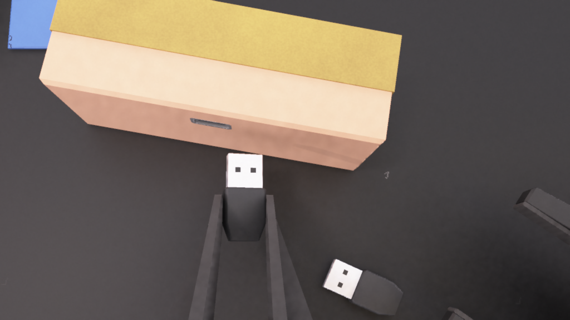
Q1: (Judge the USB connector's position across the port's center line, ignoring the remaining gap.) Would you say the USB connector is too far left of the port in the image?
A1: No
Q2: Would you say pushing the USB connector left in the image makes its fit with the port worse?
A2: No
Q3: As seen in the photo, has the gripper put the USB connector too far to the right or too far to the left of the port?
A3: It has put it too far to the right.
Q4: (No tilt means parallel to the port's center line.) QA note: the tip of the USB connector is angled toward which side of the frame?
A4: Left
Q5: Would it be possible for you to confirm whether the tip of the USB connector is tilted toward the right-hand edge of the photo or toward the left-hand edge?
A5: It is tilted toward the left-hand edge.
